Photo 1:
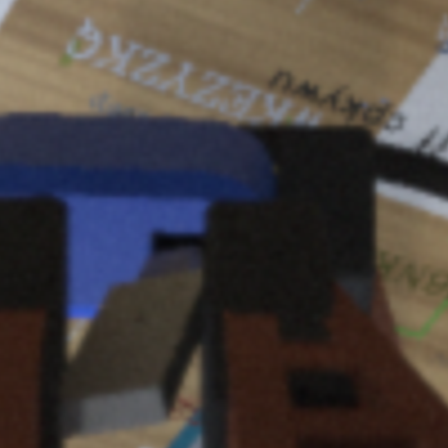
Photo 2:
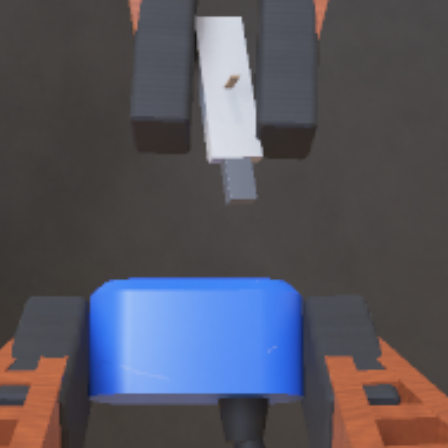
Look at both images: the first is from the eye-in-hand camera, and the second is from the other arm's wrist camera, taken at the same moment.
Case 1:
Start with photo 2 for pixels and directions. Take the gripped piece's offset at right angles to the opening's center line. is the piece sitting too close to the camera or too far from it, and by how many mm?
too far from the camera, 4.2 mm

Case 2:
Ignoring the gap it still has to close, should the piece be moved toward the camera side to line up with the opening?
Yes

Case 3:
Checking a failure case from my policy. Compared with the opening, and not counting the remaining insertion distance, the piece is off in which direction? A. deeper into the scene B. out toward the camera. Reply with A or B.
A

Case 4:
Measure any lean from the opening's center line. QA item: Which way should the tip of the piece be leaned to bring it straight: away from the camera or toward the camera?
The tip should be leaned 2.1° away from the camera.

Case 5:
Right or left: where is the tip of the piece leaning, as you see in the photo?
right
